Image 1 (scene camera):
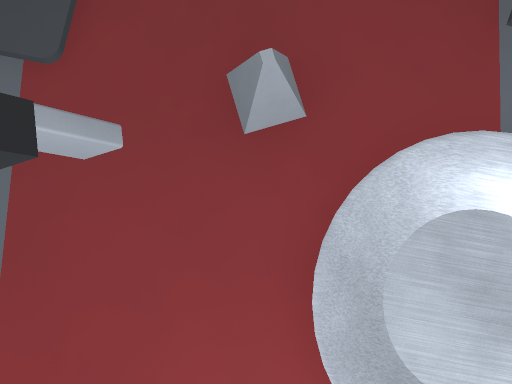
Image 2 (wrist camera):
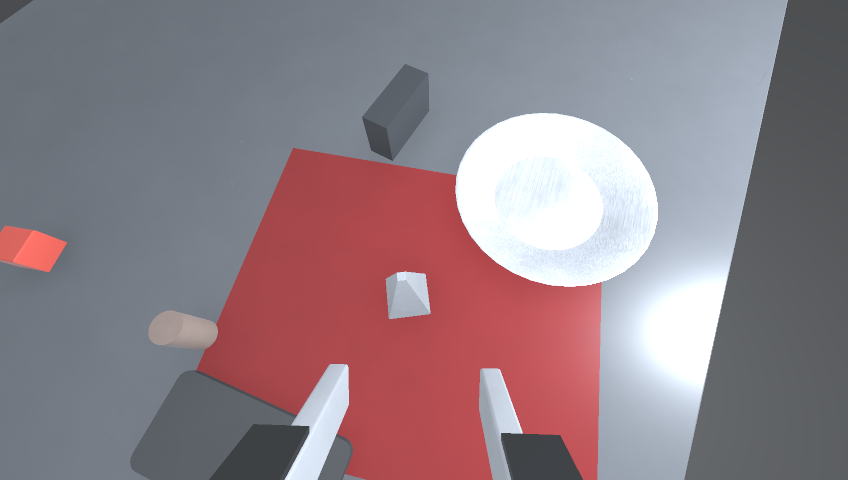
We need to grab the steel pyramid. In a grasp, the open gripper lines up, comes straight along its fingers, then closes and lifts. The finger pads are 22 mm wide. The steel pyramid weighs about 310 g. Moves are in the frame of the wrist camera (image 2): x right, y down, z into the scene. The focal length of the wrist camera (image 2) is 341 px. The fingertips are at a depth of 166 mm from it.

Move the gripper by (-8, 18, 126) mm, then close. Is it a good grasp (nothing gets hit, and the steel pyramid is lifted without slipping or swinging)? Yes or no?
No

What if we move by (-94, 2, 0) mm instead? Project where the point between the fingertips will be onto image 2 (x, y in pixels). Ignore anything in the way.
(221, 392)

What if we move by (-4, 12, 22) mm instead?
(408, 392)

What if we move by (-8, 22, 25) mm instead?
(400, 408)

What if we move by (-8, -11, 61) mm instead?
(404, 331)

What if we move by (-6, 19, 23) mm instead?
(404, 404)

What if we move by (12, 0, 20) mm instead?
(437, 371)

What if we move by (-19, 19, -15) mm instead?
(369, 446)
